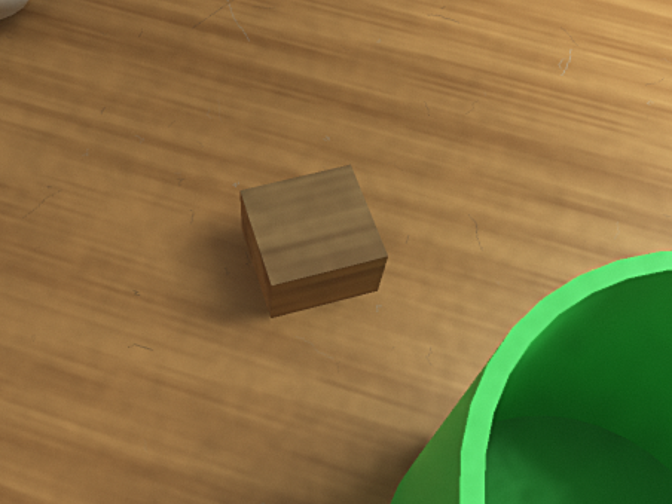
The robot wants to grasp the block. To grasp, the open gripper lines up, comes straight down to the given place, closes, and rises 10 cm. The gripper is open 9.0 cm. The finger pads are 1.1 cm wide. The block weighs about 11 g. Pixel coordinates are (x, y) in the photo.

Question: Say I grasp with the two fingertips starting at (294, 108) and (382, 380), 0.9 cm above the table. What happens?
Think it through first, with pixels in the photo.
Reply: Way in: clear.
The fingers overlap it by 0.9 cm from their tips.
Width at the pads: 2.9 cm
Once gripped, the pads press on it head-on.
Weight: about 11 g
Center of mass: (310, 241), 0.7 cm horizontally from the middle of where it's gripped
The pads can hold that.
Answer: It's held firmly, and lifts cleanly.
